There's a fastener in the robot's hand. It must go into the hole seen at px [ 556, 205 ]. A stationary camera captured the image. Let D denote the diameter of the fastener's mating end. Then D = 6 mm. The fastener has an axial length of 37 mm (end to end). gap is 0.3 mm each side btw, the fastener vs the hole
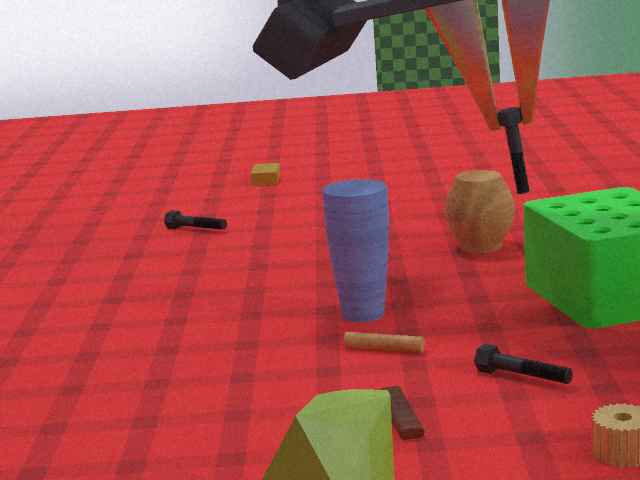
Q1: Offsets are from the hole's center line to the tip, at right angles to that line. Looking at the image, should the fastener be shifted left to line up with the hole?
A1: No
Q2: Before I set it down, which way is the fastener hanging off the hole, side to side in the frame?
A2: Left
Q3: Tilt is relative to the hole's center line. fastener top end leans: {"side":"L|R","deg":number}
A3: {"side":"L","deg":8}
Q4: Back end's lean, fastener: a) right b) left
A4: b
